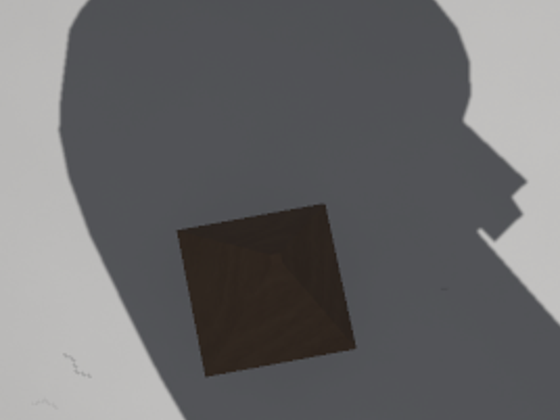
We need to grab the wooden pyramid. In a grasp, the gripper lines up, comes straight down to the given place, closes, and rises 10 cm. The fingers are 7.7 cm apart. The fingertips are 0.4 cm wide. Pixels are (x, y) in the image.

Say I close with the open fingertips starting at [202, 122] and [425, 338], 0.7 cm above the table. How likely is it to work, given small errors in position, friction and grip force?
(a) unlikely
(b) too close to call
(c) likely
a
